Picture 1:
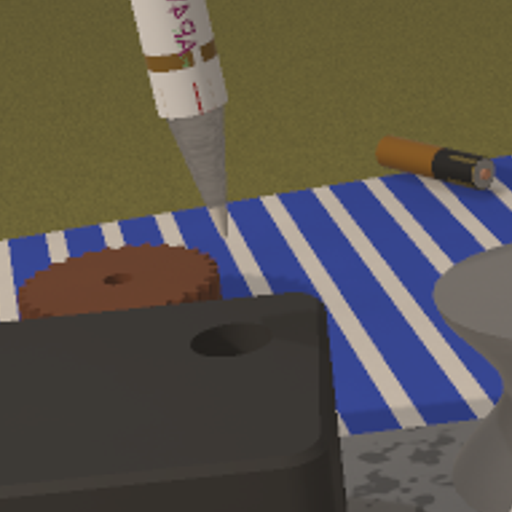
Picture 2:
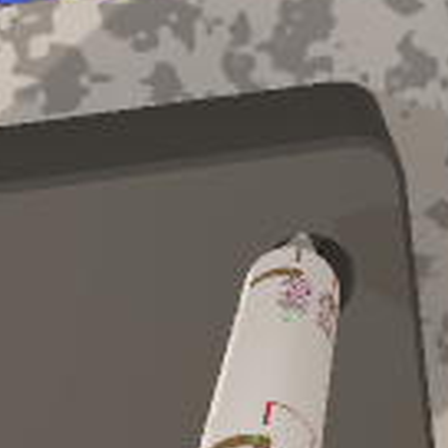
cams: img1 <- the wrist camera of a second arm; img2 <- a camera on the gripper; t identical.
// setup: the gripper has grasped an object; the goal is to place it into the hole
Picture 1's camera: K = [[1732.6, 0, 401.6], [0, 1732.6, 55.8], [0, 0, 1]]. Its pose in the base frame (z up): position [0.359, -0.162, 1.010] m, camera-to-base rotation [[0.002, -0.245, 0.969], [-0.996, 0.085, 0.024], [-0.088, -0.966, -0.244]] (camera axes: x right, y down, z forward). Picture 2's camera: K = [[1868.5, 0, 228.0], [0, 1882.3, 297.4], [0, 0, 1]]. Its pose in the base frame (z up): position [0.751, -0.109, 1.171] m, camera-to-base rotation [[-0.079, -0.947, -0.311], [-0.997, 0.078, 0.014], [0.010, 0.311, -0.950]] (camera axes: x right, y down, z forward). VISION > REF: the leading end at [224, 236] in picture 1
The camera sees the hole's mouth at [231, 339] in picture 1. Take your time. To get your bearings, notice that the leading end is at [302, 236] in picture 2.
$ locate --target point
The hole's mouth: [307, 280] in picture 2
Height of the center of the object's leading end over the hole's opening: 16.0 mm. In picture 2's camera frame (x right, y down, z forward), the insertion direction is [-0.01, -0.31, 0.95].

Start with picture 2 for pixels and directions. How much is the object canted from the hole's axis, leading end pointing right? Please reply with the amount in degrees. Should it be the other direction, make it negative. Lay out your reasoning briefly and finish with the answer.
Leading end at [302, 236]
50 mm back along its center line: [279, 353]
If it were straight, that would be at [322, 348]
The difference has a component of 42.6 px left
At about 7.92 px/mm, that's 42.6 / 7.92 = 5.4 mm
Its tail end leans asin(5.4 / 50) = 6° that way, so its leading end points right
Answer: 6
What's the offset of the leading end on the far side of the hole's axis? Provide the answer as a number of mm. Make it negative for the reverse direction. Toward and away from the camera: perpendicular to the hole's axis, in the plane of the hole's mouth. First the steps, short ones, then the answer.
Picture 2: leading end at [302, 236], hole at [307, 280]
Picture 1: leading end at [224, 236], hole at [231, 339]
Let g be the gap along the axis, d the offset away from picture 2's camera, and s the offset to the right in picture 2
s ≈ 0.4 mm
In picture 2 it looks -6.6 mm out along the axis: 0.31 g + 0.95 d = -6.6
In picture 1 it looks 19.4 mm out along the axis: 0.92 g - 0.39 d - 0.02 s = 19.4
Solving: g = 15.9 mm, d = -12.2 mm
Answer: -12.2
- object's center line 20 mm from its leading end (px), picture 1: [200, 138]
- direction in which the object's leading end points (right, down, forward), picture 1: [0.19, 0.95, 0.25]
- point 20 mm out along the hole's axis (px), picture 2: [314, 320]
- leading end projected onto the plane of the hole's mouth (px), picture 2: [298, 208]
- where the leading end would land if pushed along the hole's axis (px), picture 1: [233, 314]
